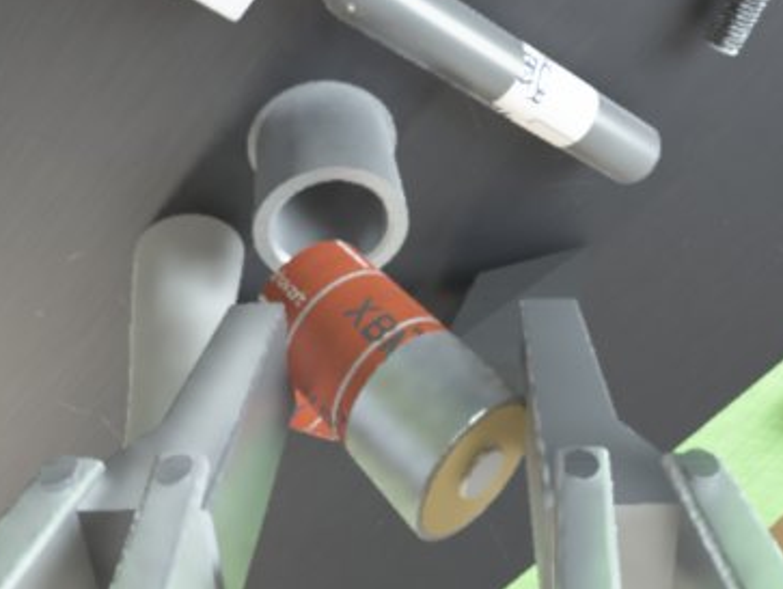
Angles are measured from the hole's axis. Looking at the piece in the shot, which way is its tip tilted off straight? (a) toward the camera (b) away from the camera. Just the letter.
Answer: b

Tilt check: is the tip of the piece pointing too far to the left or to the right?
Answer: left

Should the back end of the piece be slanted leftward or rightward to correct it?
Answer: It should be slanted leftward.

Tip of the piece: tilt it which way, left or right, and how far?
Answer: 29.6° to the right

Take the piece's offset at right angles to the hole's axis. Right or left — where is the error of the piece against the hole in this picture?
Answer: Left

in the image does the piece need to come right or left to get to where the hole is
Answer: right

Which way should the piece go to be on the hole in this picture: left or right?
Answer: right

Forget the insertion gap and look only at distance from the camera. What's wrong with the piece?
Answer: Too close to the camera.

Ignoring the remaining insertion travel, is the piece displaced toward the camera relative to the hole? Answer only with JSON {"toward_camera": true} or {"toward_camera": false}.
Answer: {"toward_camera": true}

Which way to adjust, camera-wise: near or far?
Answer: Far.
